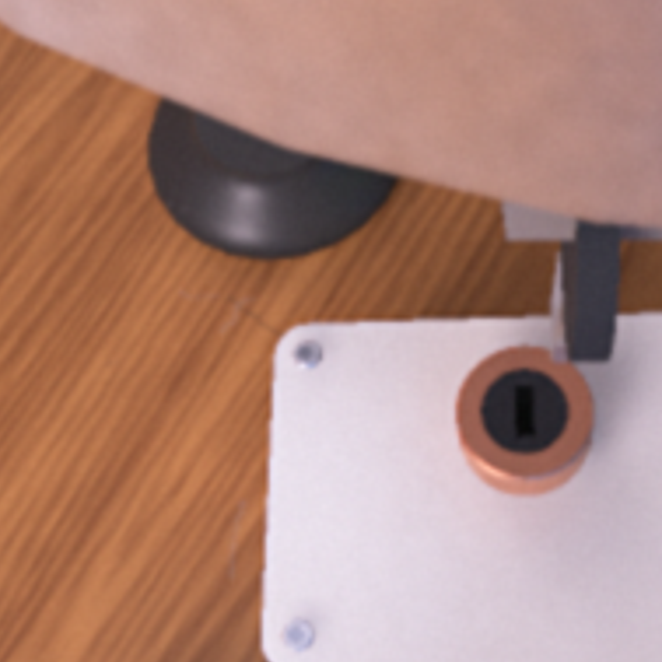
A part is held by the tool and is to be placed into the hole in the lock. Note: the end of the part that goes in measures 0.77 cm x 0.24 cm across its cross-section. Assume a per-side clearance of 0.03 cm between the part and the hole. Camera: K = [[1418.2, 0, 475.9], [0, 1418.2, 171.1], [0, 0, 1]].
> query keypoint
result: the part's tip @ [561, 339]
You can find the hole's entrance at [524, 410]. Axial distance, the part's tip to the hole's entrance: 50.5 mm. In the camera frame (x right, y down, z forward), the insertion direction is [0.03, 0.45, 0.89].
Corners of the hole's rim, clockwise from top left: [514, 385], [533, 385], [535, 436], [516, 437]
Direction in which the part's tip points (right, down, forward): [0.00, 0.37, 0.93]
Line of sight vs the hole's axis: 17.1°
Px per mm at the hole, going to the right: 6.5
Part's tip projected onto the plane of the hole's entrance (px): [555, 453]

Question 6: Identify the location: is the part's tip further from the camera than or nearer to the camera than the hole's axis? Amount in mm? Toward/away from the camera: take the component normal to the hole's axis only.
6.6 mm nearer

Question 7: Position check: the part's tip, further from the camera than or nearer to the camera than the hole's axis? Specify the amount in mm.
6.6 mm nearer

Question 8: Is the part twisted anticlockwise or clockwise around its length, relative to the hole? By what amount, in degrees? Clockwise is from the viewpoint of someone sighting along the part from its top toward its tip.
1.2° clockwise

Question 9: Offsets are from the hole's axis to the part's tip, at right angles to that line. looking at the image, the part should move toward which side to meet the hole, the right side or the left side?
the left side

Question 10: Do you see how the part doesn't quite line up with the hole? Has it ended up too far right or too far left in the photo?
It's ended up too far right.

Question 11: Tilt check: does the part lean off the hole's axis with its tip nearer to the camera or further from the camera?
Further

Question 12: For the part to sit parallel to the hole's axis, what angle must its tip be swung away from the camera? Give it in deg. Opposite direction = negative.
-5.1
